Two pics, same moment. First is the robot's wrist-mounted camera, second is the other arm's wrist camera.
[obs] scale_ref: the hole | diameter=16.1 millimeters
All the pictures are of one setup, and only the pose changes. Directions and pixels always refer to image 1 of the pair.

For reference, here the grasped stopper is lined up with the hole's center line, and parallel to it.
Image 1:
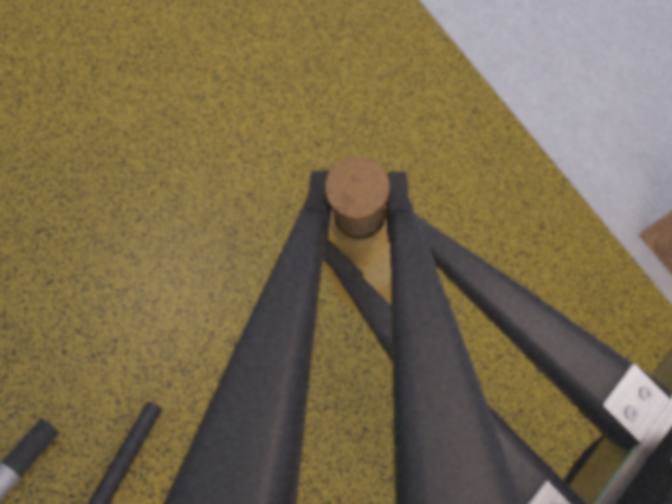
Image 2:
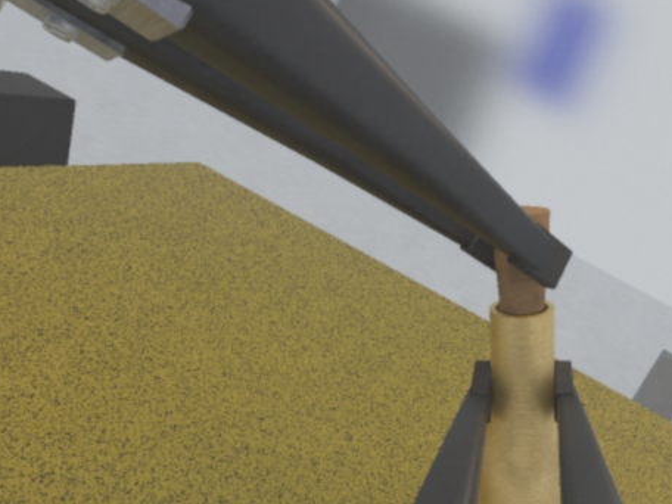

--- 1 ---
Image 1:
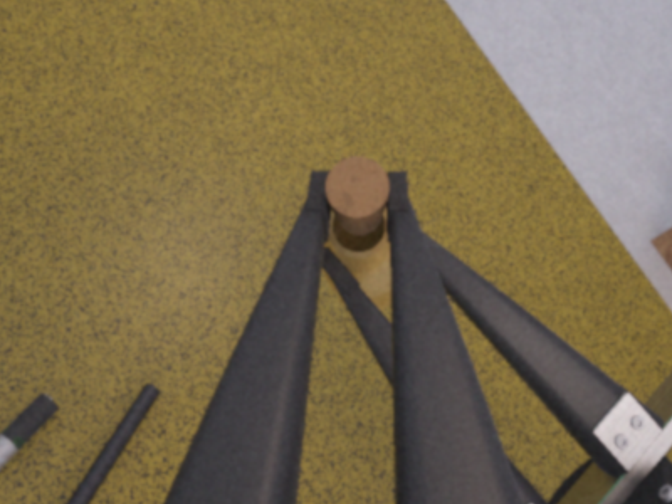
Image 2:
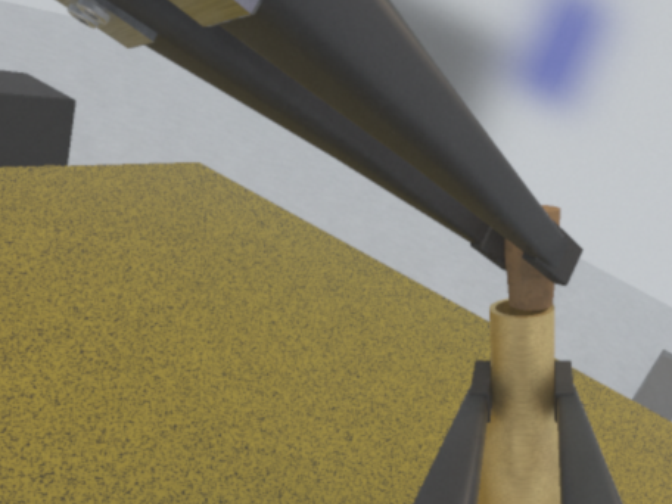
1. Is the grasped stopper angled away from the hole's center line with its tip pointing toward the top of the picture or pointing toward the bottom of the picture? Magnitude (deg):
Down, 1 degree
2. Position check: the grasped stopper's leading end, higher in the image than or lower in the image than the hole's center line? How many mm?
Higher, 3.6 mm
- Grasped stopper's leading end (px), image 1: (359, 213)
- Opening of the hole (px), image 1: (359, 225)
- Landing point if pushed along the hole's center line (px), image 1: (360, 213)

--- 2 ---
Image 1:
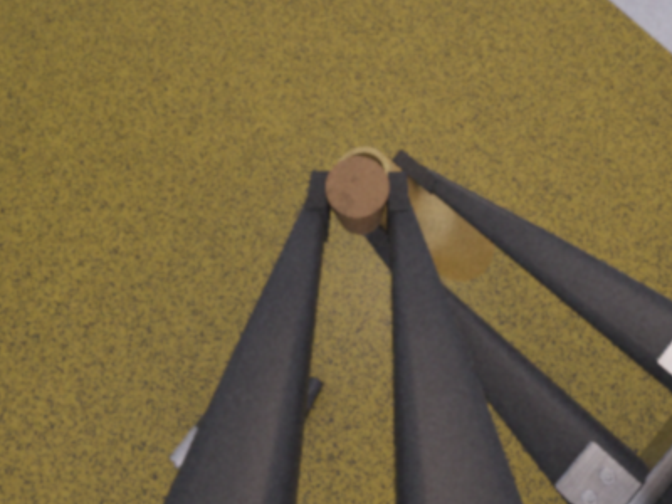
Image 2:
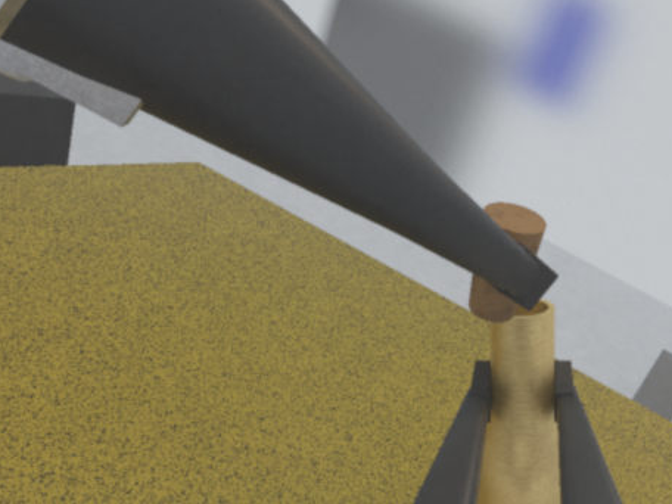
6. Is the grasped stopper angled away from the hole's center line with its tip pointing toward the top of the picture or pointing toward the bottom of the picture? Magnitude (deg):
Down, 1 degree
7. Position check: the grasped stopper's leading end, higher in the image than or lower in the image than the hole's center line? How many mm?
Lower, 12.3 mm
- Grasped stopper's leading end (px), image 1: (359, 213)
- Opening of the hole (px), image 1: (360, 176)
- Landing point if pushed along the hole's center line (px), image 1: (363, 215)

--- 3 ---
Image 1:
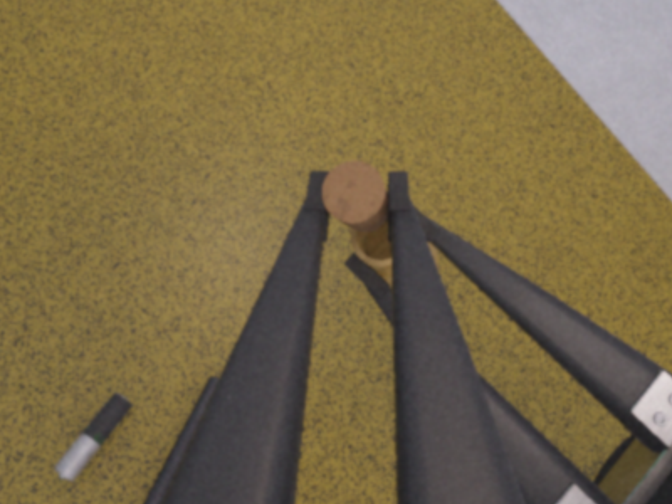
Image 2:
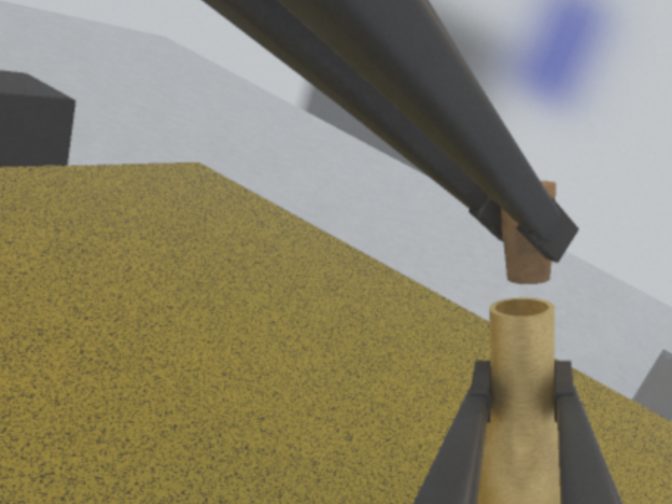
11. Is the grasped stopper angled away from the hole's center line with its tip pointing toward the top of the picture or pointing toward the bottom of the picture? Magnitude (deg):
0 degrees
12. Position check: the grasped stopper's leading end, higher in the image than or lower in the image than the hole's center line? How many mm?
Higher, 6.2 mm
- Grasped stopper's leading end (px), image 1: (366, 210)
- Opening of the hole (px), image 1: (381, 233)
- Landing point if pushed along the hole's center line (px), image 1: (368, 213)

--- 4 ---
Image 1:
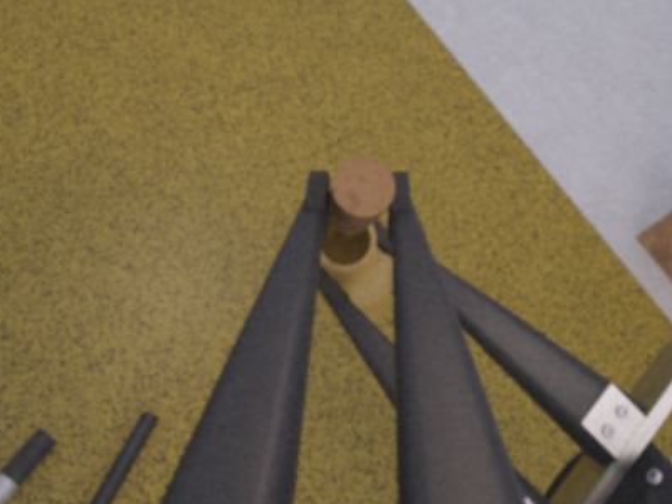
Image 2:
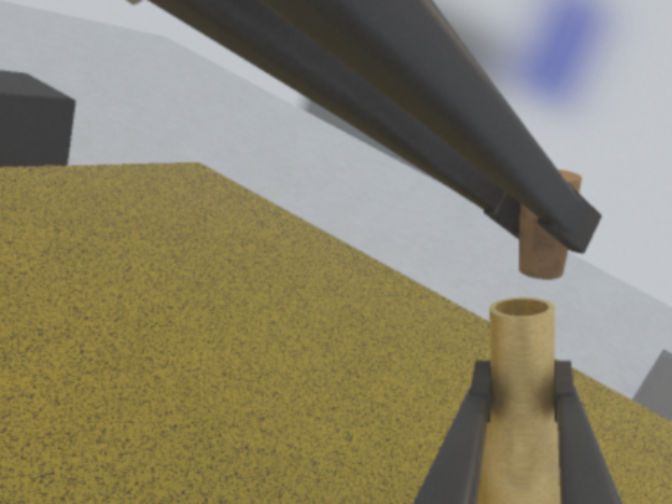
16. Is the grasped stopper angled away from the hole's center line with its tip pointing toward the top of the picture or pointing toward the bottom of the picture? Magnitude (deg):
0 degrees
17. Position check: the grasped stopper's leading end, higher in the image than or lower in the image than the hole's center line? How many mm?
Higher, 5.8 mm
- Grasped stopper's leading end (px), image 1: (351, 213)
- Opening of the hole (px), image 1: (345, 239)
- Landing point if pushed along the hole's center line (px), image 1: (352, 221)
